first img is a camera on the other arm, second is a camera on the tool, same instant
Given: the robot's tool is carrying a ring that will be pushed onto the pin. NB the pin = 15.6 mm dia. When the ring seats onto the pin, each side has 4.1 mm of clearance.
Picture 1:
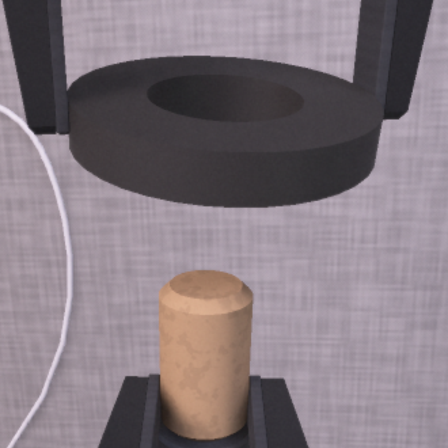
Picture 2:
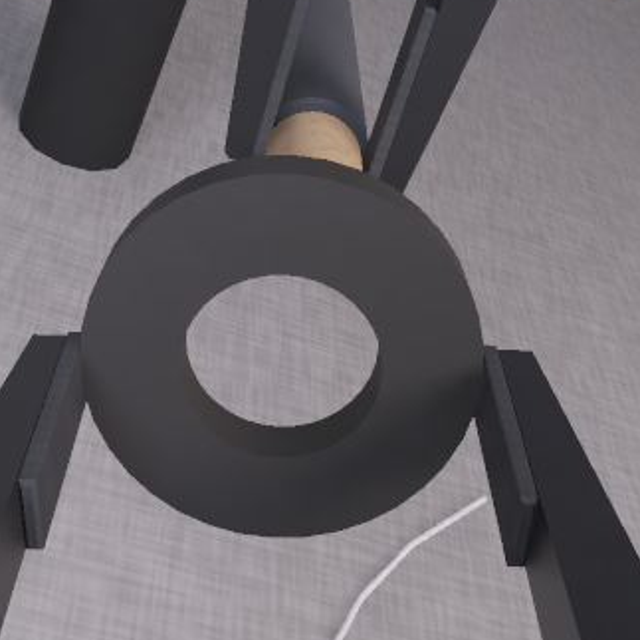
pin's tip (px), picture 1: (206, 284)
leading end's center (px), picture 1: (222, 145)
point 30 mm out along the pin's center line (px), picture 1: (208, 94)
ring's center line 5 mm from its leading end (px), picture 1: (224, 114)
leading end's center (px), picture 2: (282, 342)
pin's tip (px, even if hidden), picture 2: (311, 231)
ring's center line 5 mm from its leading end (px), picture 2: (281, 359)
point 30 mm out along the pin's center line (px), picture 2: (313, 346)
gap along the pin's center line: 21.2 mm
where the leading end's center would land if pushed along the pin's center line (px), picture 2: (284, 262)
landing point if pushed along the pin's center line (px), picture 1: (219, 270)

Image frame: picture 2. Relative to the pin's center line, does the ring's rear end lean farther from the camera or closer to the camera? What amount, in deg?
6° closer

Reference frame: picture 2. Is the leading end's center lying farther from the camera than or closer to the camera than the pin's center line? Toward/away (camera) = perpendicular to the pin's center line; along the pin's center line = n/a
farther

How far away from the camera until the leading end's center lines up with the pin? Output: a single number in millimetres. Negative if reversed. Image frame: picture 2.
-4.9

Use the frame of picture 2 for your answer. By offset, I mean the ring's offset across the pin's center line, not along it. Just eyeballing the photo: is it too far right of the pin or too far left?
It's too far left.

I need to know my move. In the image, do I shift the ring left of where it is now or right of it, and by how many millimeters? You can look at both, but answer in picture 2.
Right of it, 3.7 mm

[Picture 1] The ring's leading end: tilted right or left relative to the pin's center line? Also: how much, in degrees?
2° left

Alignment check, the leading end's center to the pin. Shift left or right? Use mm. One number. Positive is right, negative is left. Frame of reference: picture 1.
-2.2
